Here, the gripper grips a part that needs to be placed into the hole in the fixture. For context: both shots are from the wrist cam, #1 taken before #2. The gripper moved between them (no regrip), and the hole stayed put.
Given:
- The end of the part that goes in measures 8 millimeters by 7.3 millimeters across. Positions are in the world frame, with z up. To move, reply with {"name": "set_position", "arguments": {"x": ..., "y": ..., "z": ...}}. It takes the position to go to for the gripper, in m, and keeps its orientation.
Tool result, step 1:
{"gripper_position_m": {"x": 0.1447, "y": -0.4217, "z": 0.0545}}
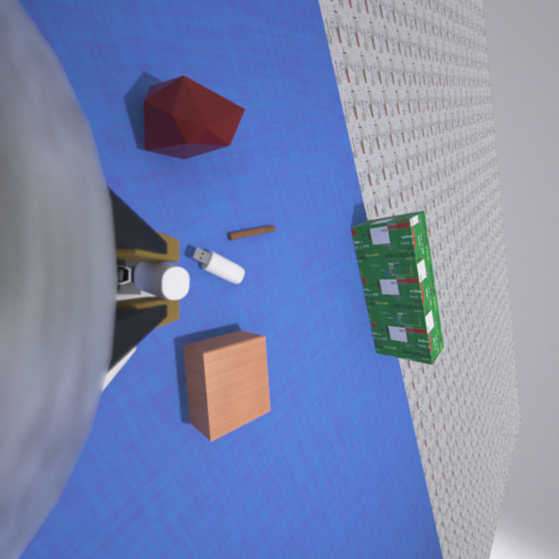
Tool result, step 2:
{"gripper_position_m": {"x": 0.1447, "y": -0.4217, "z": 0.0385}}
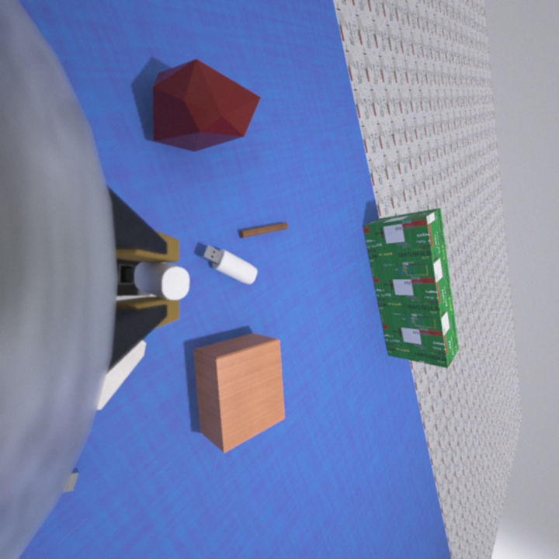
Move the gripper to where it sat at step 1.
{"name": "set_position", "arguments": {"x": 0.1447, "y": -0.4217, "z": 0.0545}}
